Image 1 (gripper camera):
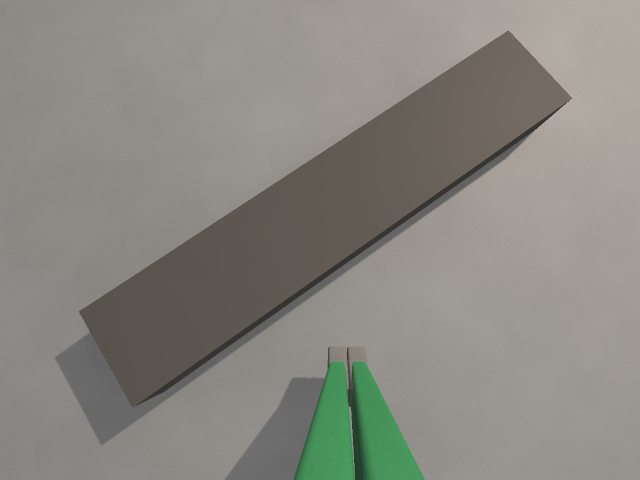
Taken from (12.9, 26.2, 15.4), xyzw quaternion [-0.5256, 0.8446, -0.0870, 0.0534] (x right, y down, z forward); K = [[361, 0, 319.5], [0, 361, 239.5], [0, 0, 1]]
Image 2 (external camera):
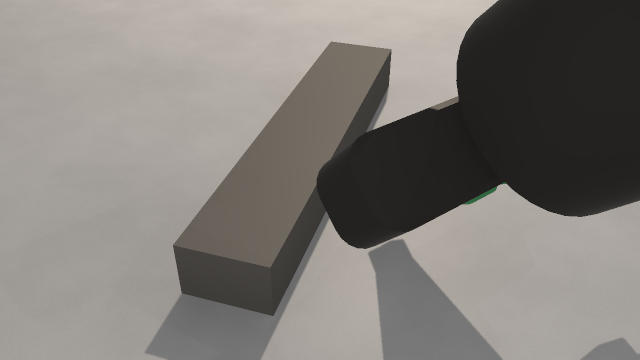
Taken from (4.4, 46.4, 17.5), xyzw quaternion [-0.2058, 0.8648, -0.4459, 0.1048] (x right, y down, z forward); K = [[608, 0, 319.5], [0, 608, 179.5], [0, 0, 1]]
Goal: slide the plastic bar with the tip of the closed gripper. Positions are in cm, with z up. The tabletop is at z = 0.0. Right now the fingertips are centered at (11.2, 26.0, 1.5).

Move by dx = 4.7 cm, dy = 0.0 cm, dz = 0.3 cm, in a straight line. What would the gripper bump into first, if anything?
The plastic bar

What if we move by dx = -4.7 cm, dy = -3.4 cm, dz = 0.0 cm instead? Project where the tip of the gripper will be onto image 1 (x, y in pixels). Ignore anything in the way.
(492, 433)
